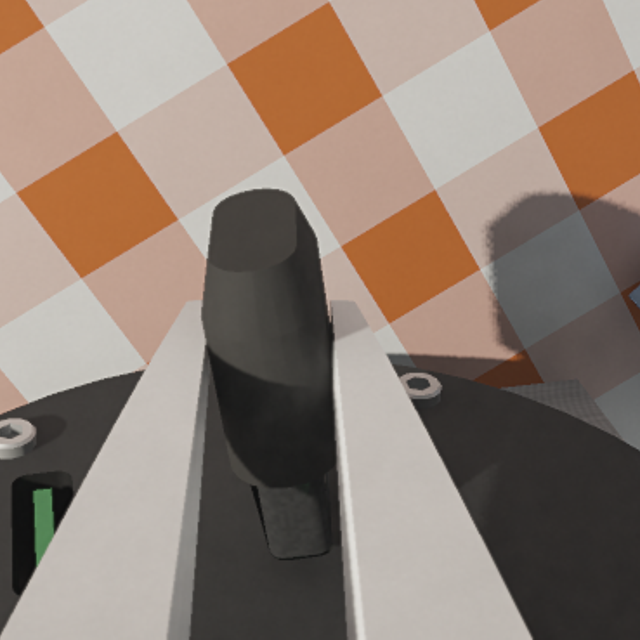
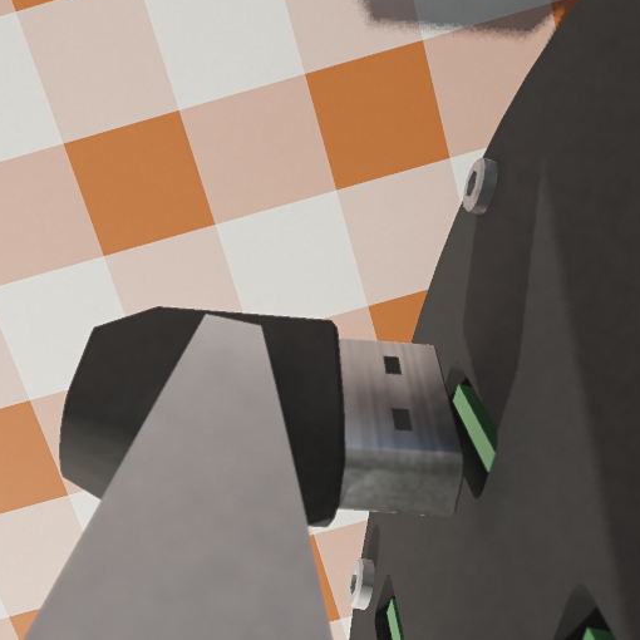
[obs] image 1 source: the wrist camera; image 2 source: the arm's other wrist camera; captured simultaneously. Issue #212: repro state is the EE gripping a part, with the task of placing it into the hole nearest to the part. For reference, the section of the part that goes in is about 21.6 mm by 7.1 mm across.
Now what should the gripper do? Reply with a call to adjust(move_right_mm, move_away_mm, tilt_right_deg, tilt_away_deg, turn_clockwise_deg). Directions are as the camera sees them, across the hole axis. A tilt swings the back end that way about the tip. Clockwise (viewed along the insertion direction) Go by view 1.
adjust(-1.8, 3.6, 8, 1, -12)

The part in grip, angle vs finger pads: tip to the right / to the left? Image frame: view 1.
right
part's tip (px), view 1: [299, 494]
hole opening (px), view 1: [285, 497]
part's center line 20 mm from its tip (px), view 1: [275, 354]
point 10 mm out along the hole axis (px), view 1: [285, 430]
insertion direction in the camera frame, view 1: [0.00, 0.92, 0.40]
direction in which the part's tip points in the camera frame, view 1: [0.15, 0.90, 0.42]
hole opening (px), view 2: [464, 422]
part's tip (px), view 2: [443, 424]
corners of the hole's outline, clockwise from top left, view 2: [454, 354], [501, 436], [477, 506], [436, 412]
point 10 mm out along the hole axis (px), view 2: [374, 404]
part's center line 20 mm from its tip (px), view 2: [245, 409]
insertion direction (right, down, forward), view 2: [0.97, 0.21, 0.11]
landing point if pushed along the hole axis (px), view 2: [475, 430]
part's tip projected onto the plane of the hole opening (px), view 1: [299, 517]
